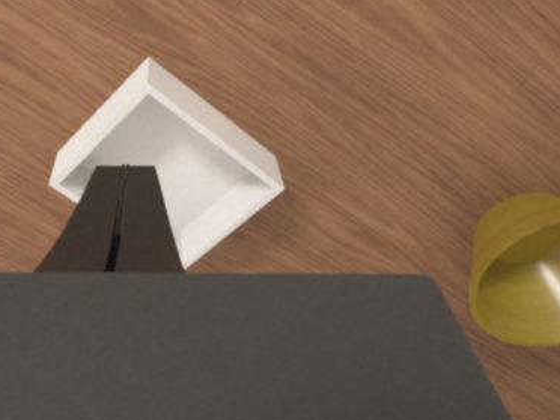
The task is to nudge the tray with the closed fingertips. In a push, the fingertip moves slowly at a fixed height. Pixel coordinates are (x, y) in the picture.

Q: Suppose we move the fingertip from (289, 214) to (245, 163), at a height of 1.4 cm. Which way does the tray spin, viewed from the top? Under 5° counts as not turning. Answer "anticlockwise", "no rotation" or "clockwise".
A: anticlockwise
